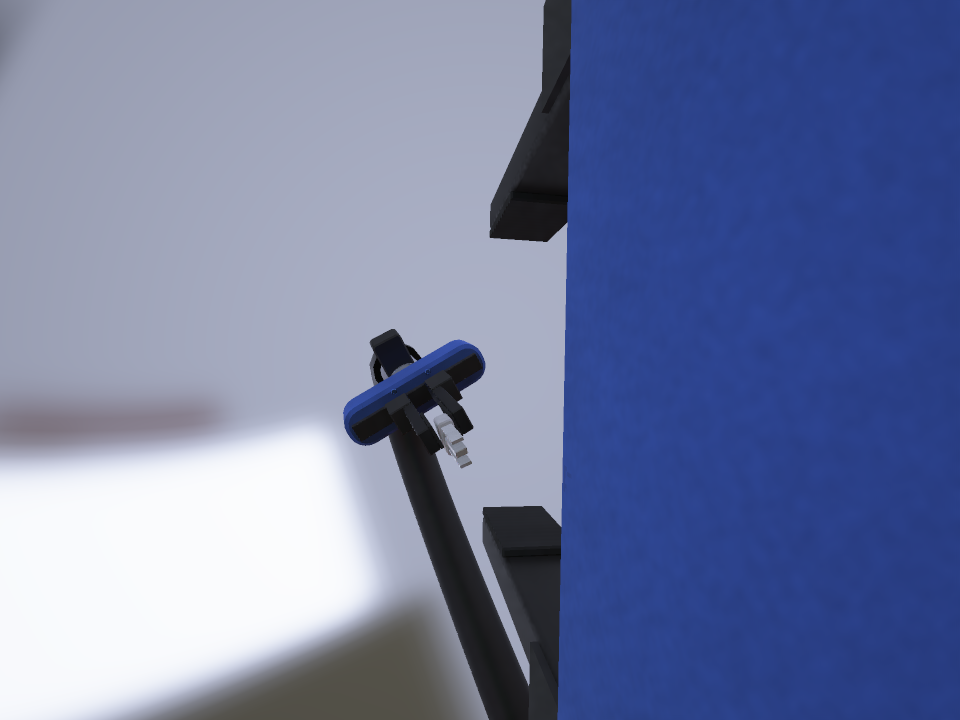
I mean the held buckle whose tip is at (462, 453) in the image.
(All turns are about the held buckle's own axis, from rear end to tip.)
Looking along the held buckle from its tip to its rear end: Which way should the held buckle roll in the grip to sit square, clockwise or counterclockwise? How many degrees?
counterclockwise, 9.2°
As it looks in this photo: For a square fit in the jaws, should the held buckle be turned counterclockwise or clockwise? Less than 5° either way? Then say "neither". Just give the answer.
counterclockwise
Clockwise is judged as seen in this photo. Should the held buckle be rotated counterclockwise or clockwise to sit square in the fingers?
counterclockwise
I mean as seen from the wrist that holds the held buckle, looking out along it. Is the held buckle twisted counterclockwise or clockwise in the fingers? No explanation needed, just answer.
counterclockwise
